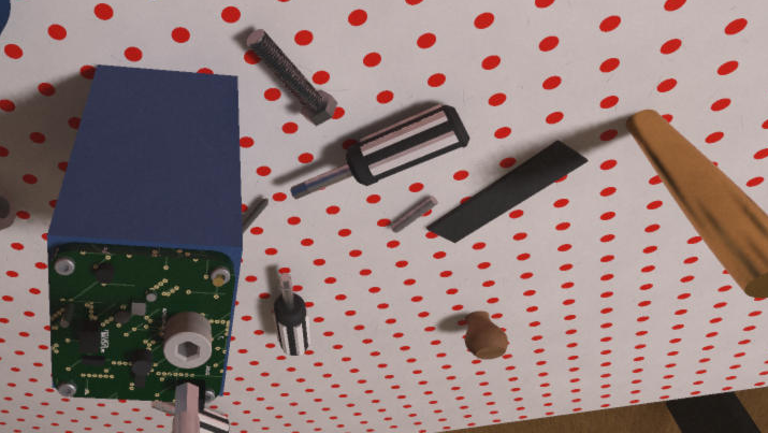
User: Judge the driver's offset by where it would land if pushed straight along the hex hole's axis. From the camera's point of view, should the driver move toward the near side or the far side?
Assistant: Toward the far side.

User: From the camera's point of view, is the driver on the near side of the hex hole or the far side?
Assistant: The near side.
